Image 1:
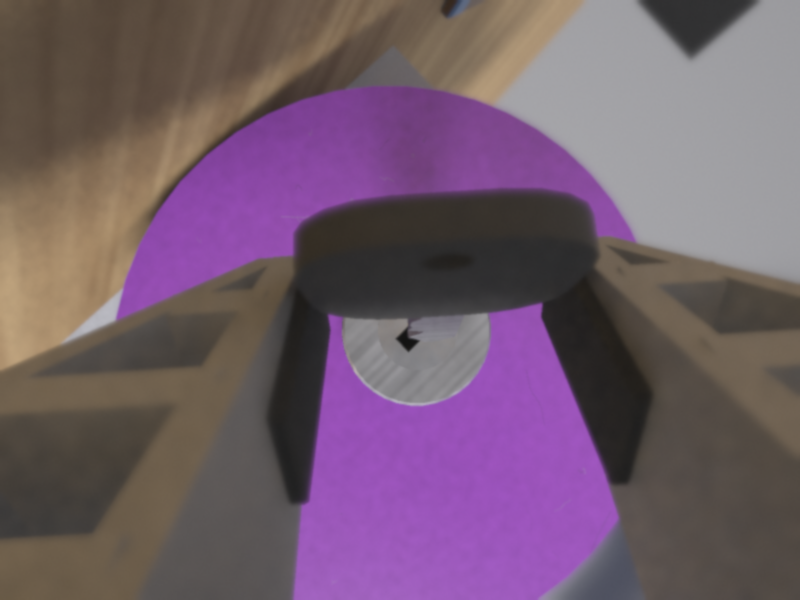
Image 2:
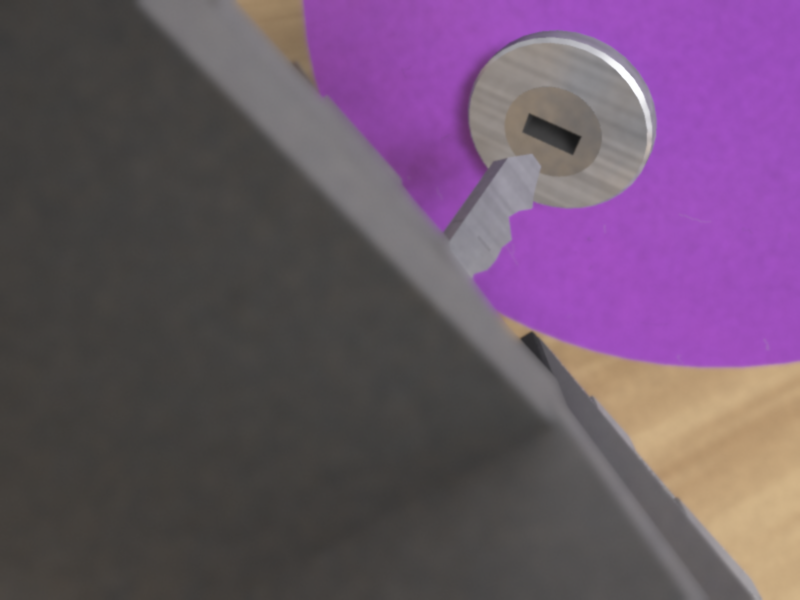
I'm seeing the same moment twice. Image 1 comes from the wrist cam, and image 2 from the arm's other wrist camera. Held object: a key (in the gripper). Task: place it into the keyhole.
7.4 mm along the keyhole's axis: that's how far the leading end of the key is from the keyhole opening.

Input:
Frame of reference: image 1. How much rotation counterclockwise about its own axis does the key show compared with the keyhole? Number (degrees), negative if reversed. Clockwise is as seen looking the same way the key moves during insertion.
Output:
-41
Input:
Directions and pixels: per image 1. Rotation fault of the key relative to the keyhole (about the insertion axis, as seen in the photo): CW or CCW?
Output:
CW
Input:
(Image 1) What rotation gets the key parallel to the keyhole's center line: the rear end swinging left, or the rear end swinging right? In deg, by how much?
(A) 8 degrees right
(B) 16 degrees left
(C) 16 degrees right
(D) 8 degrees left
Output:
A
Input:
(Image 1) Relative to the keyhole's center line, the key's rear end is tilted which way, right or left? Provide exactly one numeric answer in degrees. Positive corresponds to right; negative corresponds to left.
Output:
-8
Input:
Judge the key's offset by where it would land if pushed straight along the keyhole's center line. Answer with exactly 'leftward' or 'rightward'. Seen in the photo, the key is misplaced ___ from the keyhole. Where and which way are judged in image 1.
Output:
rightward
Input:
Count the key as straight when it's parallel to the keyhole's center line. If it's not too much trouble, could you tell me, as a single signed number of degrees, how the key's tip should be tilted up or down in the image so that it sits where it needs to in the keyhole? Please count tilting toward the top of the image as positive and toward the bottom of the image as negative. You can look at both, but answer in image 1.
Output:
+11°
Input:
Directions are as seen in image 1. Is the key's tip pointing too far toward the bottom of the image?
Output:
Yes
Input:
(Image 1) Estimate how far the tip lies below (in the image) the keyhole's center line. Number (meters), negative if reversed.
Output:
0.000
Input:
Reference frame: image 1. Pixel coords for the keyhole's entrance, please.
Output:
(418, 329)
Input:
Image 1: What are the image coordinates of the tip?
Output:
(430, 333)
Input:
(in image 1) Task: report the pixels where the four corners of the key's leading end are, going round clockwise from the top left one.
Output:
(422, 325), (436, 324), (437, 341), (424, 341)
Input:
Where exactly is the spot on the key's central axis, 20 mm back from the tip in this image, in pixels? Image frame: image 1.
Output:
(435, 298)
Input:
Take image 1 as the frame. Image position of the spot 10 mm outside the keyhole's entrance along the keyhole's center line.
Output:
(428, 329)
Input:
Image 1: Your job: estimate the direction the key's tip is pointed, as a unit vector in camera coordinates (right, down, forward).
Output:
[0.02, 0.24, 0.97]
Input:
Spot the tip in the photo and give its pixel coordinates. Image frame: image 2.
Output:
(529, 161)
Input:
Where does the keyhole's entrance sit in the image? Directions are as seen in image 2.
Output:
(551, 134)
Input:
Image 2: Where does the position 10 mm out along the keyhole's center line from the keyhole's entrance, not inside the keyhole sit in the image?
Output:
(519, 180)
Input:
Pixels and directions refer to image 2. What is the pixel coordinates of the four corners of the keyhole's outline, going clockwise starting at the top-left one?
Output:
(529, 112), (582, 136), (573, 155), (522, 132)
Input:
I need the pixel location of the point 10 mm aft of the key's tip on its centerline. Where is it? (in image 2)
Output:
(485, 225)
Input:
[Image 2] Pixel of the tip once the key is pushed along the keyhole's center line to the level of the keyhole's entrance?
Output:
(552, 128)
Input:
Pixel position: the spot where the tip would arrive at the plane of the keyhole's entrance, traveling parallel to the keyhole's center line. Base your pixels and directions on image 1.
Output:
(422, 332)
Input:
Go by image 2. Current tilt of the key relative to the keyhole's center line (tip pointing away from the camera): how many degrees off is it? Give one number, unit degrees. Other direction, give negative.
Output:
-13
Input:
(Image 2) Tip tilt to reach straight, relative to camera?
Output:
13° away from the camera.
